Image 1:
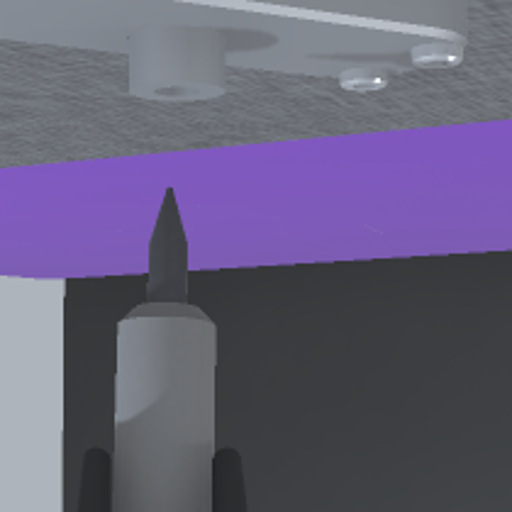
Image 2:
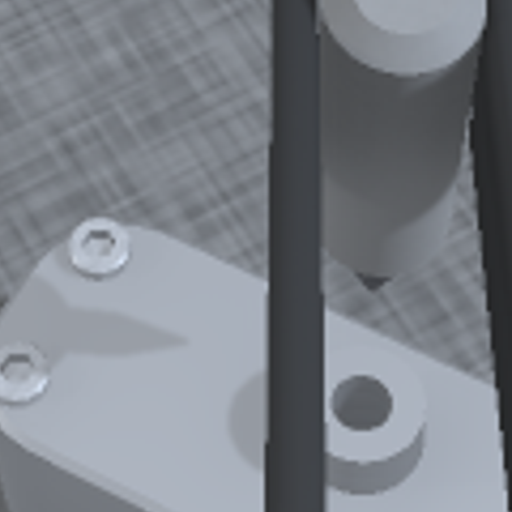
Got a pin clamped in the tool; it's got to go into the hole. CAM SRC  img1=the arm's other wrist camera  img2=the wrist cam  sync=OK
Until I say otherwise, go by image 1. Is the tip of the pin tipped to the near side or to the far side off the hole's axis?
far side
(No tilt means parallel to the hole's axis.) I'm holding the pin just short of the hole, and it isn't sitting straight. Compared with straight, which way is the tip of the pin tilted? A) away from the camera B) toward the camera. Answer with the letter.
A
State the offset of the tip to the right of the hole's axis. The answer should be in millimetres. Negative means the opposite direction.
-1
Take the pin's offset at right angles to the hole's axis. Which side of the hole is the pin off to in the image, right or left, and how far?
Left, 1 mm
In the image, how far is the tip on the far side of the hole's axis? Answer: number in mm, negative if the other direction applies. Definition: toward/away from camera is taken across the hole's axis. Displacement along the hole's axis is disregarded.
5
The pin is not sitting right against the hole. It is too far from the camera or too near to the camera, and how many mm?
Too far from the camera, by 5 mm.
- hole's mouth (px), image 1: (177, 91)
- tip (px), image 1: (169, 187)
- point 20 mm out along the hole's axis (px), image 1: (177, 264)
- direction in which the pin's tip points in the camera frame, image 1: [0.02, -0.96, 0.27]
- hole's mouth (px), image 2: (361, 403)
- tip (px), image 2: (371, 289)
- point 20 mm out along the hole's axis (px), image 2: (365, 289)
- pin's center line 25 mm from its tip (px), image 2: (385, 166)
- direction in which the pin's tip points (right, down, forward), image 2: [0.04, 0.53, 0.85]
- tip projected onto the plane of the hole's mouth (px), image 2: (369, 348)
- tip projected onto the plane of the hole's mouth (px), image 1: (169, 100)
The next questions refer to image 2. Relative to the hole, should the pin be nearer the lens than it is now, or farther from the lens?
Nearer
